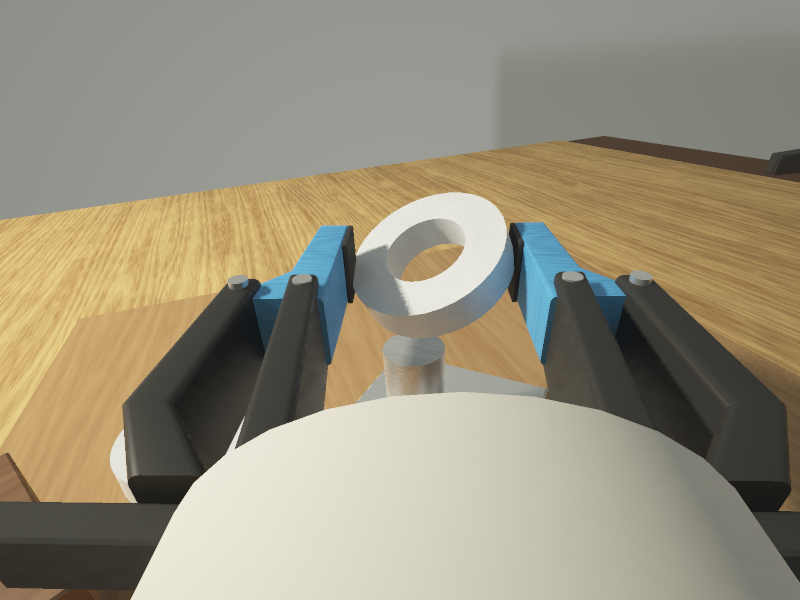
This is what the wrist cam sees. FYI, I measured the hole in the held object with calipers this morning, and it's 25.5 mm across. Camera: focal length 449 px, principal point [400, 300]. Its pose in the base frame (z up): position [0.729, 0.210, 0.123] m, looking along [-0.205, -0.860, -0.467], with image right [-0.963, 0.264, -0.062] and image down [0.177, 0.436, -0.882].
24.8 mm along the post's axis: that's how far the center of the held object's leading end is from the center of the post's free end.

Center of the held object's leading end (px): [437, 273]
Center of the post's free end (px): [413, 347]
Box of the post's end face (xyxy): [382, 331, 444, 366]
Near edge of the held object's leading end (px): [452, 332]
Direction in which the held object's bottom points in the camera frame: [0.39, 0.60, 0.70]
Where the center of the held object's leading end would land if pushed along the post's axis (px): [438, 338]
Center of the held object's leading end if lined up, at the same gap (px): [409, 281]

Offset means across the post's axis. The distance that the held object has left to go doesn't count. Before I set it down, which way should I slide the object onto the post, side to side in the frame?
Left

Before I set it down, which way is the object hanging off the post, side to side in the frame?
Right

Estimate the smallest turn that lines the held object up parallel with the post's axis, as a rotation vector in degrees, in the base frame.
[14, -25, 0]

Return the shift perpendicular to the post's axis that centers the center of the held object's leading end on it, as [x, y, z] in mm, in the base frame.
[9.8, 2.3, 0.0]

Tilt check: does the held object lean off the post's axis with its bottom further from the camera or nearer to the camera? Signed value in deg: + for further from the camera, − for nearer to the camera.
22

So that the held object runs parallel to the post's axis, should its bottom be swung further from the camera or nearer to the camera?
Nearer

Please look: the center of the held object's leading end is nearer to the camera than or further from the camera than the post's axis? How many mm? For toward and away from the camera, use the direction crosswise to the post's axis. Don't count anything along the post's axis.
5.1 mm further

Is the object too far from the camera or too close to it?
Too far from the camera, by 5.1 mm.

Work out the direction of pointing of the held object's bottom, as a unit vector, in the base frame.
[-0.41, -0.24, -0.88]

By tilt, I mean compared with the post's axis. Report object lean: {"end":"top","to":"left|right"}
{"end":"top","to":"left"}

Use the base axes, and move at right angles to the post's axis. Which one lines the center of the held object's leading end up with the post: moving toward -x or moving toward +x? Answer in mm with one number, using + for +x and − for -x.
9.8
